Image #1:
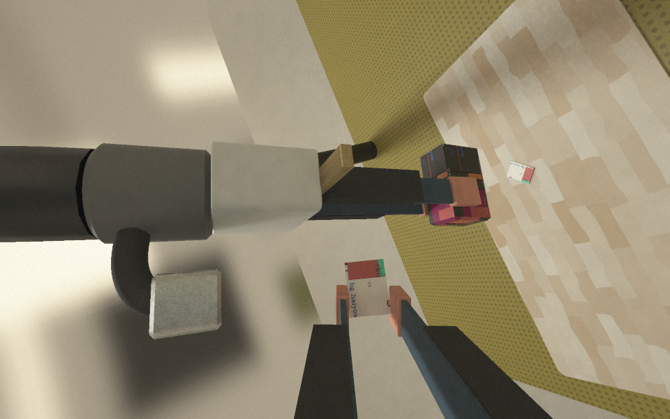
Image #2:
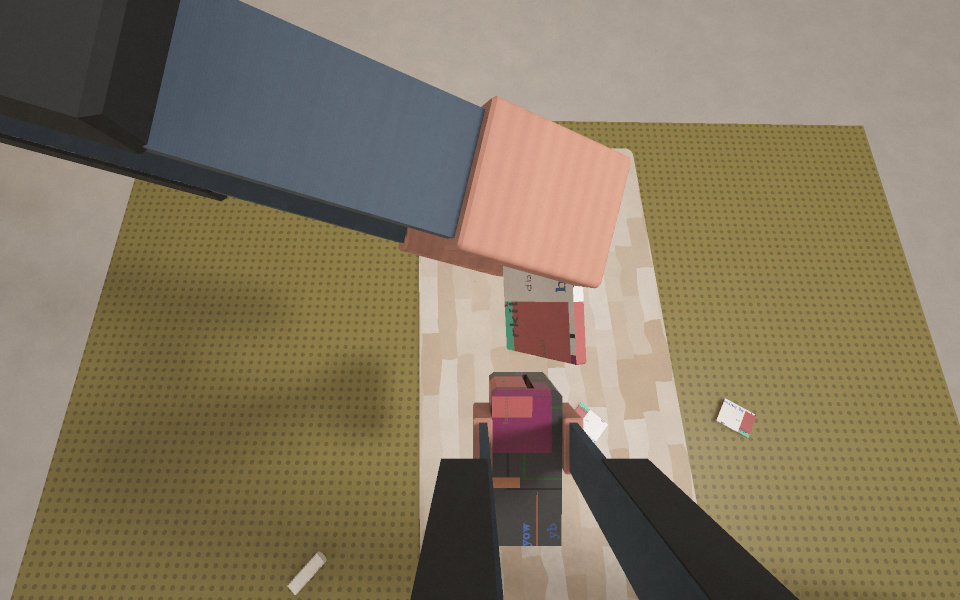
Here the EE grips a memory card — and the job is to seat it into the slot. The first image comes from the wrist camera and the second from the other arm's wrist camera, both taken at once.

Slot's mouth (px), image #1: [456, 223]
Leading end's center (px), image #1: [363, 260]
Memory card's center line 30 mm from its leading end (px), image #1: [370, 312]
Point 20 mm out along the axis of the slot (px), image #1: [461, 249]
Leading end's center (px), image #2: [541, 355]
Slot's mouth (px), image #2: [527, 381]
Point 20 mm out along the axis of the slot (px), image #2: [527, 332]
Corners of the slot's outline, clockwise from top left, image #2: [520, 374], [526, 374], [534, 388], [527, 388]
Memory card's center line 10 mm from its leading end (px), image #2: [539, 304]
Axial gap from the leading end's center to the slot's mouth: 26 mm
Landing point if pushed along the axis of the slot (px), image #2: [540, 486]
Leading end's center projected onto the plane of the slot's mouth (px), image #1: [360, 219]
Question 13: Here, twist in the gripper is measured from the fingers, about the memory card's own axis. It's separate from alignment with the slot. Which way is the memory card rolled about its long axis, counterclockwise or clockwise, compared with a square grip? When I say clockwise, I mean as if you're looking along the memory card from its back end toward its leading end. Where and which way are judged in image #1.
Counterclockwise
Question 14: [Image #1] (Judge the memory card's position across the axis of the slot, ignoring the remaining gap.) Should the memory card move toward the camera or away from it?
away
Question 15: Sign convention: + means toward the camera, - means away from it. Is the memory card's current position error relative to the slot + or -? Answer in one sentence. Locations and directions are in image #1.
The error is +.
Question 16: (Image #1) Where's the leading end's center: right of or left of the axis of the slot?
Left
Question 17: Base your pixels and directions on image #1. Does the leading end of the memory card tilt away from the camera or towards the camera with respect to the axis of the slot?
Away
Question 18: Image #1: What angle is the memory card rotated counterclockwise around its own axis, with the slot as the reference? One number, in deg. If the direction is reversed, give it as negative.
25
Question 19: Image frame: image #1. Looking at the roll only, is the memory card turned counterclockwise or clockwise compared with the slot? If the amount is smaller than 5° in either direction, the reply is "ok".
Counterclockwise
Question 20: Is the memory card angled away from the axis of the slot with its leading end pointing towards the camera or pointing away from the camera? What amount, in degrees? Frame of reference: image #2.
0°
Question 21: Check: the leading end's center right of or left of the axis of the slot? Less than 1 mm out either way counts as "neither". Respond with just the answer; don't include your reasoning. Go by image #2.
Right
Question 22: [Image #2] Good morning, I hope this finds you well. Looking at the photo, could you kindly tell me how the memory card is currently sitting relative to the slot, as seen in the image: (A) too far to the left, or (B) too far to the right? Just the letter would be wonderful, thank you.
B
